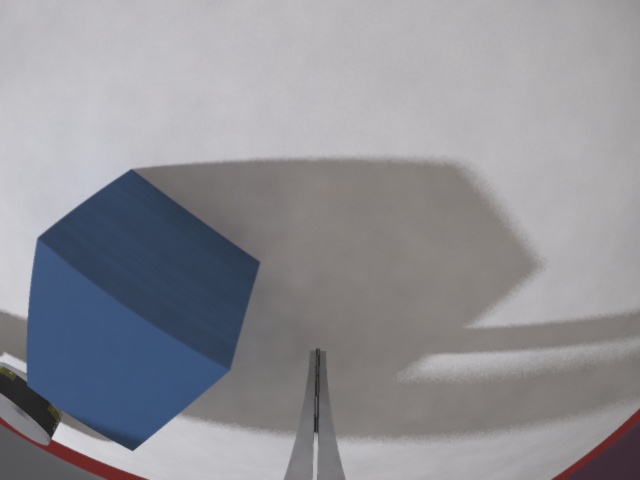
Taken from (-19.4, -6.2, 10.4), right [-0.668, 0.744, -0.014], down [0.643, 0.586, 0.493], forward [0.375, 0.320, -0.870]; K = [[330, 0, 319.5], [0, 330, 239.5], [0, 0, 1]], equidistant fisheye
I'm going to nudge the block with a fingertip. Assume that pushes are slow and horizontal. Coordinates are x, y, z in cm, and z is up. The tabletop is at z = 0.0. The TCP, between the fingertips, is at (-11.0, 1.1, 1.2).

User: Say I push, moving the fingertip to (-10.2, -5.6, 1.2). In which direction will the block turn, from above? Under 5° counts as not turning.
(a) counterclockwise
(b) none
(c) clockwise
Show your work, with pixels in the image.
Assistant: The push goes from (317, 360) to (172, 286).
In the image, it goes mostly left.
The center of mass is at (121, 335). Projected to the push's height, it's at (134, 313).
The push's line passes above the center of mass.
Pushing left, above the center of mass, turns it counterclockwise.
Answer: a
